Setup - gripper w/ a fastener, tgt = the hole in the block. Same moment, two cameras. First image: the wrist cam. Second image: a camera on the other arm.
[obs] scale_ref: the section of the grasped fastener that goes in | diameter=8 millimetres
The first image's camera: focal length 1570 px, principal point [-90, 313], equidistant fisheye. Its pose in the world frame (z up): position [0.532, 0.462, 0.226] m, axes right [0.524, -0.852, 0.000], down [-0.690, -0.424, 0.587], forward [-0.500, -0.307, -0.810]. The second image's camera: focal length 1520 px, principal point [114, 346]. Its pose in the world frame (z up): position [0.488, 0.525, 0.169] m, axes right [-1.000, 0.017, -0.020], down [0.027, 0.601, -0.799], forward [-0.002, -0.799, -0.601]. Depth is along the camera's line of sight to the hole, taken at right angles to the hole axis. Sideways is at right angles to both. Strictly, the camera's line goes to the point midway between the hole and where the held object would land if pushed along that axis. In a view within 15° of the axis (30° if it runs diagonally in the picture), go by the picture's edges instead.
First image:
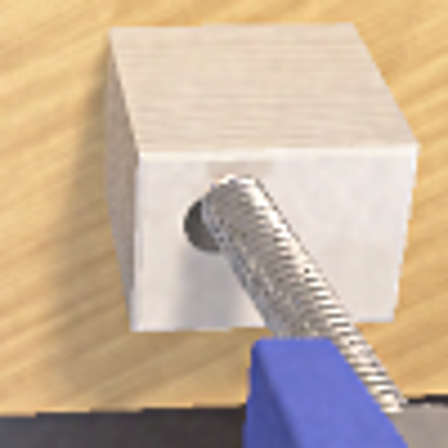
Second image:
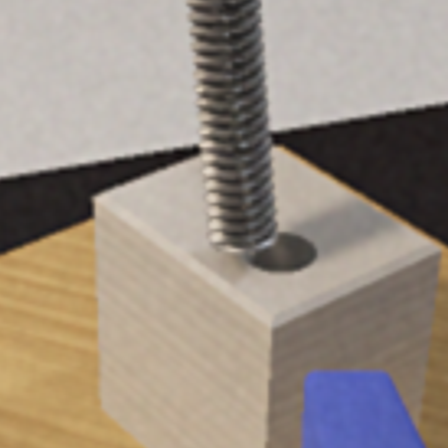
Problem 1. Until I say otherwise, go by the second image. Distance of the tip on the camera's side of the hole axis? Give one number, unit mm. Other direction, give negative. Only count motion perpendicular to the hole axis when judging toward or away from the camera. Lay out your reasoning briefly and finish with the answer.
The second image: tip at [243, 240], hole at [279, 252]
The first image: tip at [231, 201], hole at [219, 223]
Let g be the gap along the axis, d the offset away from the second image's camera, and s the offset to the right in the second image
s ≈ -4.1 mm
In the second image it looks 1.1 mm out along the axis: 0.84 g + 0.55 d + 0.01 s = 1.1
In the first image it looks 2.0 mm across the axis (right is positive): 0.52 d - 0.85 s = 2.0
Solving: g = 3.2 mm, d = -2.9 mm
=> +2.9
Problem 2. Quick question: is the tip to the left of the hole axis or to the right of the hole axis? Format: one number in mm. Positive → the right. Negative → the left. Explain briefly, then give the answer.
Tip at [243, 240], hole at [279, 252]
Gap along the axis ≈ 3.3 mm
Pushed straight in, it lands at [242, 265]
Its miss has a component of 36.2 px to the left
Scale that way ≈ 8.89 px/mm
Offset = 36.2 / 8.89 = 4.1 mm
=> -4.1
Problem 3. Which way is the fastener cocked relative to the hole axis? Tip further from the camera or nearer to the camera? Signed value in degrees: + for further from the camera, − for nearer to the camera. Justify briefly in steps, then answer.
Tip at [243, 240]
20 mm back along its center line: [229, 67]
If it were straight, that would be at [249, 77]
The difference has a component of 12.5 px further from the camera
At about 4.41 px/mm, that's 12.5 / 4.41 = 2.8 mm
Its back end leans asin(2.8 / 20) = 8° that way, so its tip points nearer to the camera
=> -8
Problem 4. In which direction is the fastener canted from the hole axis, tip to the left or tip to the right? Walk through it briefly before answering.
Tip at [243, 240]
20 mm back along its center line: [229, 67]
If it were straight, that would be at [249, 77]
The difference has a component of 21.3 px to the left
At about 9.64 px/mm, that's 21.3 / 9.64 = 2.2 mm
Its back end leans asin(2.2 / 20) = 6° that way, so its tip points to the right
=> Right
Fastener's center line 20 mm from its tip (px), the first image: [296, 302]
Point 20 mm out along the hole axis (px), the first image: [249, 324]
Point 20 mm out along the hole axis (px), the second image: [287, 94]
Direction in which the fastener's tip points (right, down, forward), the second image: [0.12, 0.88, 0.47]
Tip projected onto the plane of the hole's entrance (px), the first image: [226, 186]
